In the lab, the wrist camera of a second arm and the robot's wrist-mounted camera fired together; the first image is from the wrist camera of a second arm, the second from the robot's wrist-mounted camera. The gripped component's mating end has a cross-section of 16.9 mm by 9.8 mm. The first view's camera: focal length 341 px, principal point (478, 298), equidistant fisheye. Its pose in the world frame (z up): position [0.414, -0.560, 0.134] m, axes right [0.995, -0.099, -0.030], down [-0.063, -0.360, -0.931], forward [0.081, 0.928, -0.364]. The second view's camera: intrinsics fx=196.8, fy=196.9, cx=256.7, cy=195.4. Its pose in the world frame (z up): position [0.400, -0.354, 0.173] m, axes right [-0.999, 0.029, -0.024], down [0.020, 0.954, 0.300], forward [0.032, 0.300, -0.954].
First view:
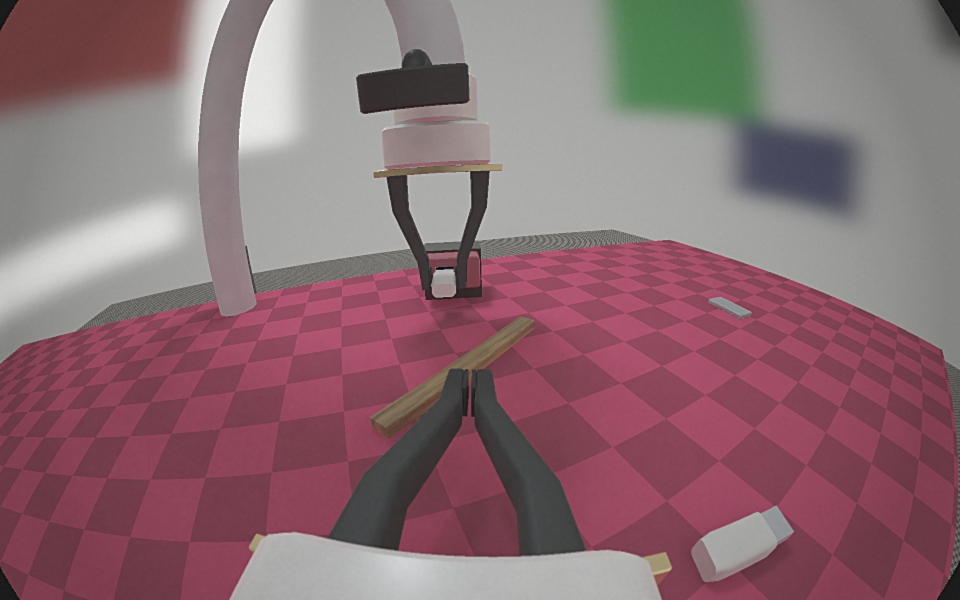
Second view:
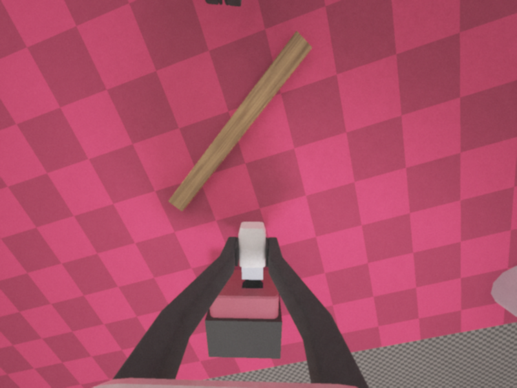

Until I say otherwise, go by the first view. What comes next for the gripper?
It's lined up and straight, so push it straight in.
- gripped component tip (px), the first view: (444, 274)
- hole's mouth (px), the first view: (445, 272)
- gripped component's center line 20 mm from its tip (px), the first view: (444, 280)
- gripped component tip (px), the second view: (252, 275)
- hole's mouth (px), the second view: (252, 283)
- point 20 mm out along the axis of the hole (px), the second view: (252, 263)
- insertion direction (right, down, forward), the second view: [0.00, 0.95, 0.30]
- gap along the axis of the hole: 8 mm
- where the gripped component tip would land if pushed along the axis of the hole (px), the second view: (252, 283)
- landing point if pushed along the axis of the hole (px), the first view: (445, 272)

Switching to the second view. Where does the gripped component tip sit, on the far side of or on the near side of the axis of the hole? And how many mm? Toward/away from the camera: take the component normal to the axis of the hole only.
0 mm
